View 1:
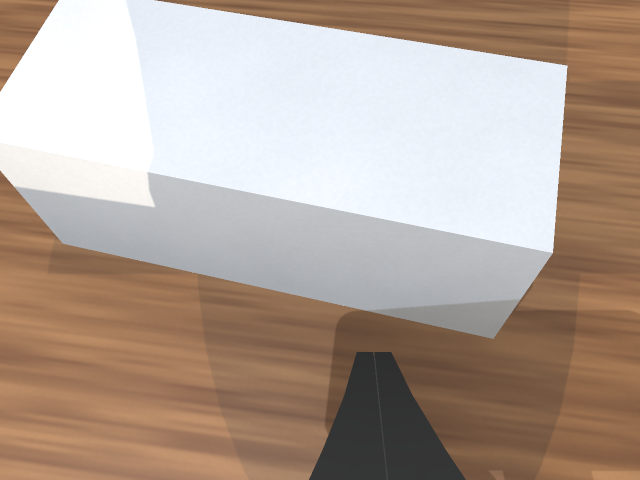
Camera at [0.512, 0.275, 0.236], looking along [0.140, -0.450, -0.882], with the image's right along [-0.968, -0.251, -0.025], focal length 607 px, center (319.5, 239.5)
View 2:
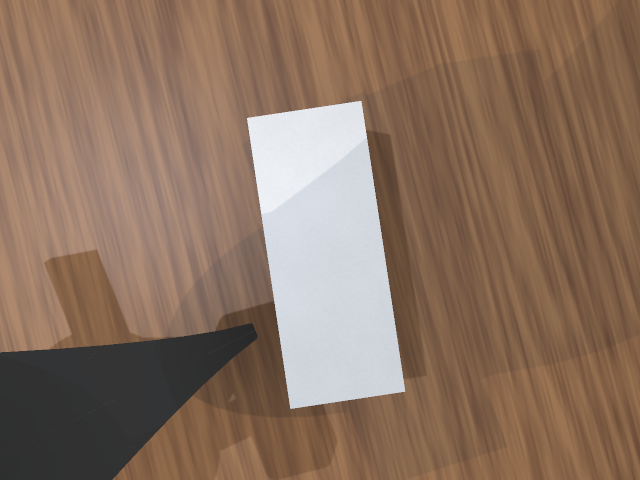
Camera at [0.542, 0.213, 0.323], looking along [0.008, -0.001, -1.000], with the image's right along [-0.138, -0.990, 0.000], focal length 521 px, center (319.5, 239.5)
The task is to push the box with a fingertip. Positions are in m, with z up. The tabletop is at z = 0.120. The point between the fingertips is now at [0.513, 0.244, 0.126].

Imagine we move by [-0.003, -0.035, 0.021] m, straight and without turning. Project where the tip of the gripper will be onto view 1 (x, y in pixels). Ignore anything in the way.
[434, 159]

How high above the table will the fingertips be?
0.027 m

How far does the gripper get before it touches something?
About 0.013 m
